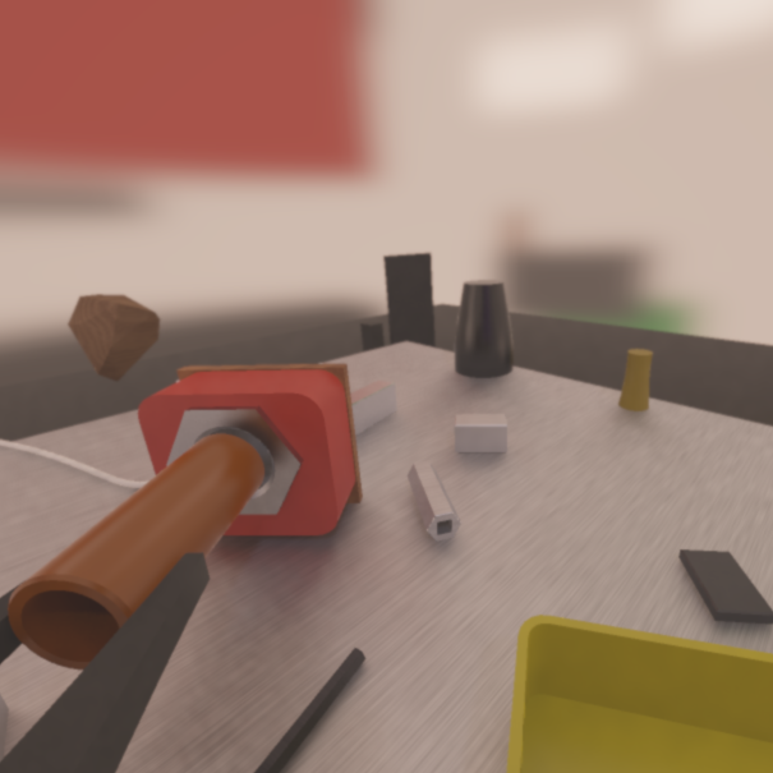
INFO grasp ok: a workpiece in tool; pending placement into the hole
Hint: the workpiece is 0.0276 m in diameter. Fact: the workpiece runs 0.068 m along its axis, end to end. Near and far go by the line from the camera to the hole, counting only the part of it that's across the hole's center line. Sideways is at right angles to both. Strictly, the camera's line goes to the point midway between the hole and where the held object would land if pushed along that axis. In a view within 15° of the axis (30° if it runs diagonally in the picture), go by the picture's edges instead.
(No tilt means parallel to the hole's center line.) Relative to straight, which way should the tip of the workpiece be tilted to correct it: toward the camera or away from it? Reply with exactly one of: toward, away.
toward
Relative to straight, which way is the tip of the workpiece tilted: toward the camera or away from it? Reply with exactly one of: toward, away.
away
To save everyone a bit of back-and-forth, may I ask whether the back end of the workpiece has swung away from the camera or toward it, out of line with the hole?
Toward
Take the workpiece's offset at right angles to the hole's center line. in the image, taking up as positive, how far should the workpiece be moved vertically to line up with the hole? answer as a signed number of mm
-1 mm
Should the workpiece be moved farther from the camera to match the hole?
Yes
